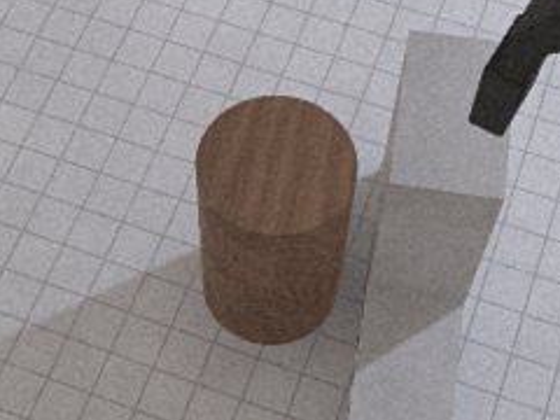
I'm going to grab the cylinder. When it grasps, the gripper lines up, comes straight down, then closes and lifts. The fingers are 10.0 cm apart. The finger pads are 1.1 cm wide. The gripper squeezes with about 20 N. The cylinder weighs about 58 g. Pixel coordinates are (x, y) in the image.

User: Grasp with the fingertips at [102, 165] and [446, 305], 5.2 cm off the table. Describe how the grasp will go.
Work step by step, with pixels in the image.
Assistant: Way in: clear.
The fingers overlap it by 2.0 cm from their tips.
Width at the pads: 4.0 cm
Once gripped, the pads press on it about 10° from head-on.
Weight: about 58 g
Center of mass: [273, 228], 1.0 cm horizontally from the middle of where it's gripped
The pads can hold that.
Answer: It's held firmly, and lifts cleanly.
